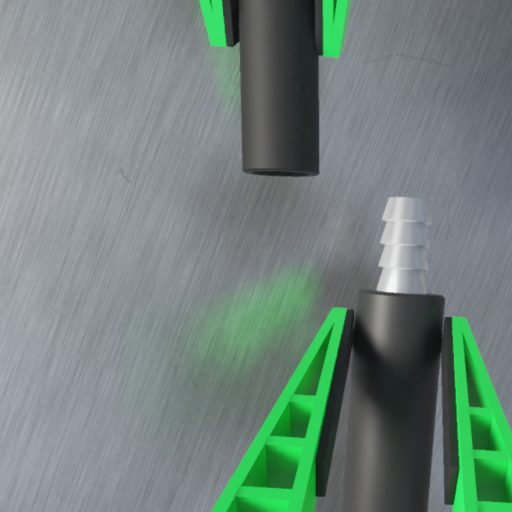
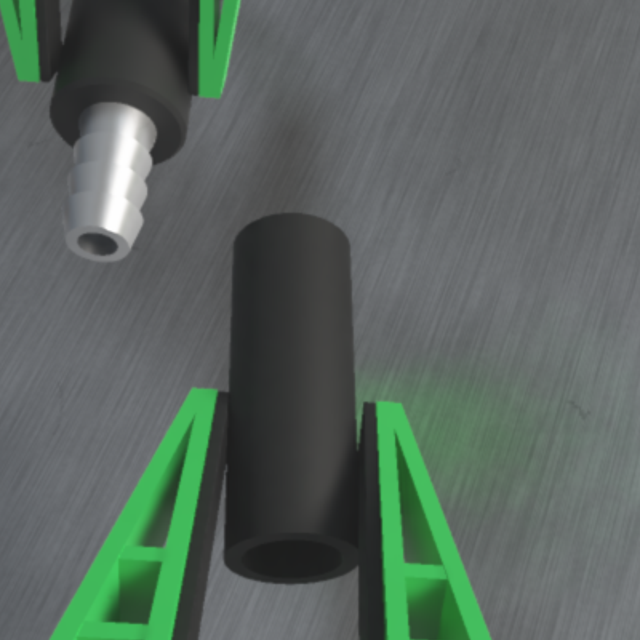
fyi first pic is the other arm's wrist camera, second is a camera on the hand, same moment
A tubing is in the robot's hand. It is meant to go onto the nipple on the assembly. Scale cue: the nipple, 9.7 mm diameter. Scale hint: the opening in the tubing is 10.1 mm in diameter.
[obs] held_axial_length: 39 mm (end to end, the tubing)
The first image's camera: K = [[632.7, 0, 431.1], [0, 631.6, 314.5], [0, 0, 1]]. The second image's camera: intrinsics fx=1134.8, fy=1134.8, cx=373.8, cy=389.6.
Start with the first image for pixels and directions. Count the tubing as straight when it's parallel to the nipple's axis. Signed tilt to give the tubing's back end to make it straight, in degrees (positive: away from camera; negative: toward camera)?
+3.1°
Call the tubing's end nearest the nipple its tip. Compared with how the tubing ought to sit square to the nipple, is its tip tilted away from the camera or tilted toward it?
Away from the camera
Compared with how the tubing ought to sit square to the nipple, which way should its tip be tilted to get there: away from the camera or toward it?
Toward it
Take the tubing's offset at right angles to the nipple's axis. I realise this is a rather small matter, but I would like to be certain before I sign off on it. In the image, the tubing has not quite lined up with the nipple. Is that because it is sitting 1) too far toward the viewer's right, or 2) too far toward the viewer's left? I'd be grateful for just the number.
2
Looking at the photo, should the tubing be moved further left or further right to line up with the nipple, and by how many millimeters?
Further right, 23.7 mm
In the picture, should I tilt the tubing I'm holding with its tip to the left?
Yes
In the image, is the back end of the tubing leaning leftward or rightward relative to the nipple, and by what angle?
Leftward, 4.2°
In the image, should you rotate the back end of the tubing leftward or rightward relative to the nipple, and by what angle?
Rightward, 4.2°
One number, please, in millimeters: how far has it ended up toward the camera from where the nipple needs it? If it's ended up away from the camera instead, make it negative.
+3.3 mm
